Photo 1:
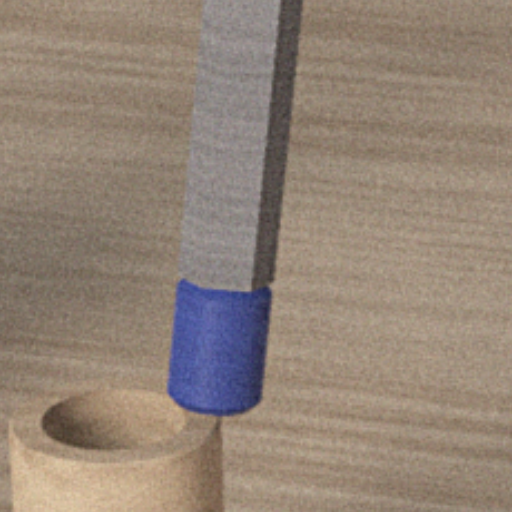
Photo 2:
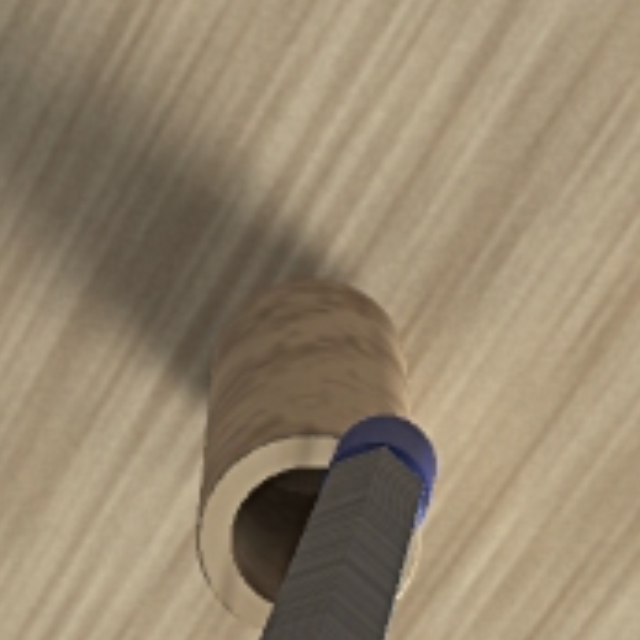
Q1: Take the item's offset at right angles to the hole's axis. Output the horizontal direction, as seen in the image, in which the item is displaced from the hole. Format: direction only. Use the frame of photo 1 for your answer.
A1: right

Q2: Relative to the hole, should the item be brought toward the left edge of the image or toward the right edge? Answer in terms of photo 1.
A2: It should be brought toward the left edge.

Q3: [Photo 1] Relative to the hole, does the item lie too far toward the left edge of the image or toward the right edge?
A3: It lies too far toward the right edge.

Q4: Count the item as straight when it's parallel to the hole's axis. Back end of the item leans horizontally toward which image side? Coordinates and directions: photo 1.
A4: Right

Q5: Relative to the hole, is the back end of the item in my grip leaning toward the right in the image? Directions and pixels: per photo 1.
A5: Yes

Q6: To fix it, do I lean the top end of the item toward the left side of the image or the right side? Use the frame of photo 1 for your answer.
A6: Left side

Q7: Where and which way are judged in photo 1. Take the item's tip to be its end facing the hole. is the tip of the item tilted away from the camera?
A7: no

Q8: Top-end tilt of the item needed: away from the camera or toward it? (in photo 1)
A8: The top end needs tilting 8° toward the camera.

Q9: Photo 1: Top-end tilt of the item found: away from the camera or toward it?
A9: The top end is tilted 8° away from the camera.

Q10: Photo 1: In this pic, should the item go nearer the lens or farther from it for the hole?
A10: Farther

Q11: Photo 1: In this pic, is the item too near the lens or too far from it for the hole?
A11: Too near

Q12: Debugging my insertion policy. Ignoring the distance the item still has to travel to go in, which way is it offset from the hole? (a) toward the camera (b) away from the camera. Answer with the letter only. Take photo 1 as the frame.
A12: a
